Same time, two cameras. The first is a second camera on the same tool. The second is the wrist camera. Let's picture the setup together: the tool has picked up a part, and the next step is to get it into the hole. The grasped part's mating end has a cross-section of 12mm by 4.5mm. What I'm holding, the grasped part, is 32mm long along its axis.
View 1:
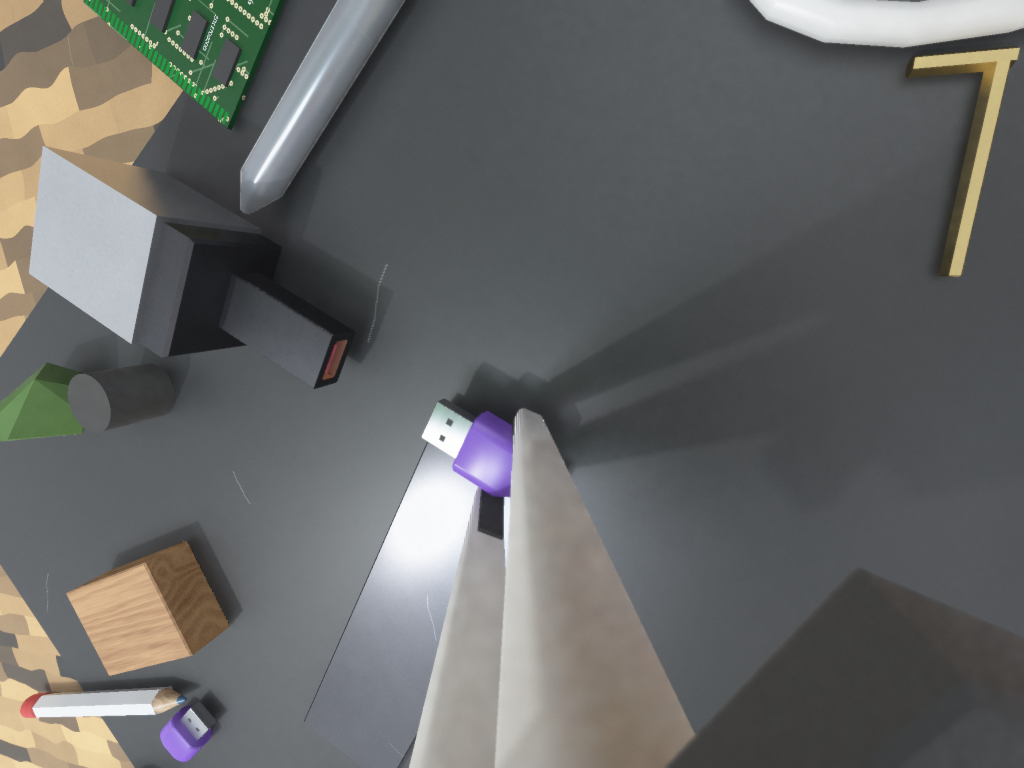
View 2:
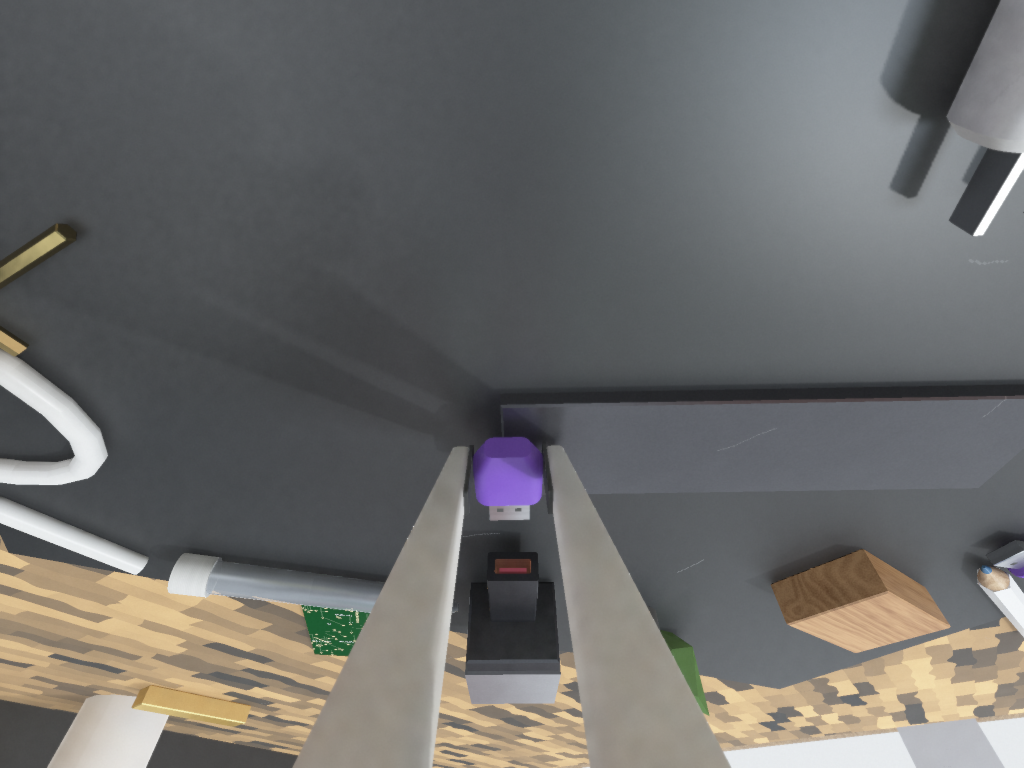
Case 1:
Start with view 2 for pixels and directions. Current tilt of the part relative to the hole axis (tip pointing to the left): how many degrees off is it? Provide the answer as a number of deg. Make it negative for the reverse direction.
-1
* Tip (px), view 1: (432, 417)
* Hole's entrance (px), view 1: (335, 359)
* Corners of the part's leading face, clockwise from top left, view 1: (436, 401), (444, 397), (428, 432), (420, 437)
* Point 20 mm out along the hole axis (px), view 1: (390, 394)
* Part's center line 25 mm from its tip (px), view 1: (509, 464)
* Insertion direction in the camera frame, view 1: [-0.85, -0.50, 0.17]
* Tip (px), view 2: (509, 513)
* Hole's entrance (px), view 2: (512, 566)
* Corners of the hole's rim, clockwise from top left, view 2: (495, 559), (530, 559), (531, 573), (494, 573)
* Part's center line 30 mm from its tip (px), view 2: (507, 451)
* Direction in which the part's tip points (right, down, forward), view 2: [0.01, 0.73, 0.68]
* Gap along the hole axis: 34.1 mm
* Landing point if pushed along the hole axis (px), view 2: (509, 566)
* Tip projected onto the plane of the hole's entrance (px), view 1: (336, 356)
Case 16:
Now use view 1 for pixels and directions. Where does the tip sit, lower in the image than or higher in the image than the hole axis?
Higher
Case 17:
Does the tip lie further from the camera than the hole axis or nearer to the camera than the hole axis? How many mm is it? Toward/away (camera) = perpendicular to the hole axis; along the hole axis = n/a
Nearer, 0.5 mm
